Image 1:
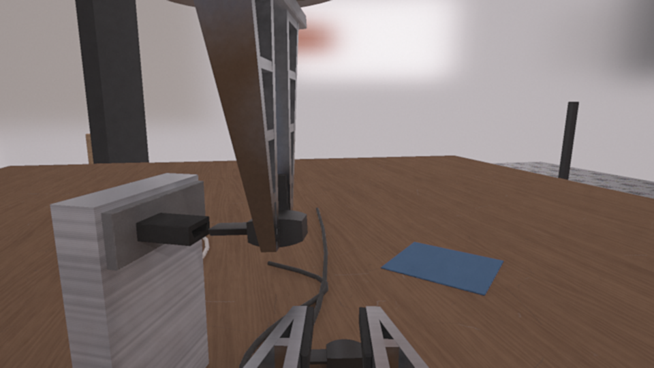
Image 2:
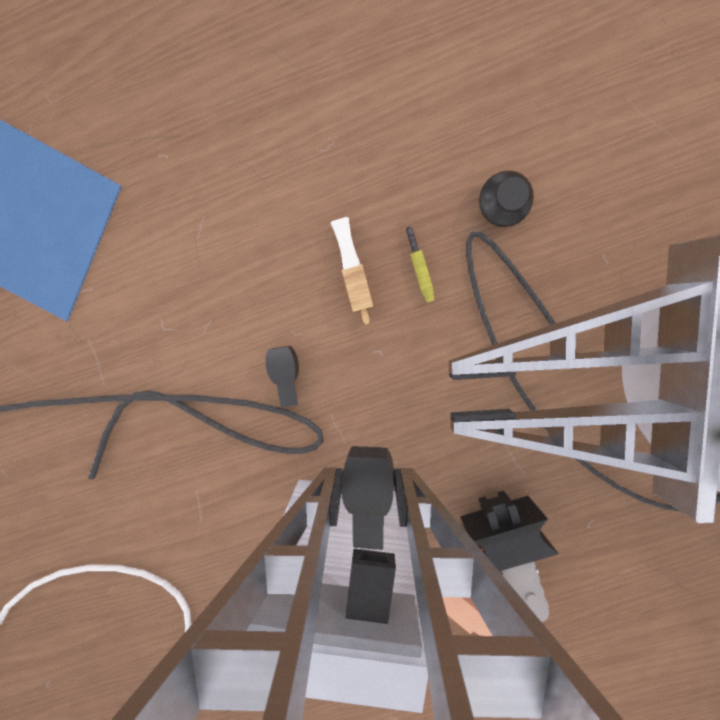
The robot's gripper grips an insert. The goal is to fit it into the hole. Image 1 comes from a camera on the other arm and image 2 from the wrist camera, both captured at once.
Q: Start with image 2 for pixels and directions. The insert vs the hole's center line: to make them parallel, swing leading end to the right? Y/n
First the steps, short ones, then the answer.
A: Leading end at x=368, y=545
30 mm back along its center line: x=368, y=465
If it were straight, that would be at x=378, y=463
The difference has a component of 9.9 px to the left
At about 3.09 px/mm, that's 9.9 / 3.09 = 3.2 mm
Its tail end leans asin(3.2 / 30) = 6° that way, so its leading end points to the right
Answer: no
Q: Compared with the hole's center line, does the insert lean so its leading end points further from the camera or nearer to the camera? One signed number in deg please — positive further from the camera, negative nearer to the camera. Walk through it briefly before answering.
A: Leading end at x=368, y=545
30 mm back along its center line: x=368, y=465
If it were straight, that would be at x=378, y=463
The difference has a component of 3.3 px nearer to the camera
At about 1.37 px/mm, that's 3.3 / 1.37 = 2.4 mm
Its tail end leans asin(2.4 / 30) = 5° that way, so its leading end points further from the camera
Answer: 5
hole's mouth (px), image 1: x=199, y=230
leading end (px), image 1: x=213, y=229
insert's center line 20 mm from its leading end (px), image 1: x=265, y=228
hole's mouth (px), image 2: x=374, y=558
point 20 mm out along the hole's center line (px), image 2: x=381, y=504
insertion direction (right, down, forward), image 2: [-0.11, 0.98, 0.15]
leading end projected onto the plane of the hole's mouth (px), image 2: x=366, y=557
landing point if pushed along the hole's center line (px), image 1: x=203, y=228
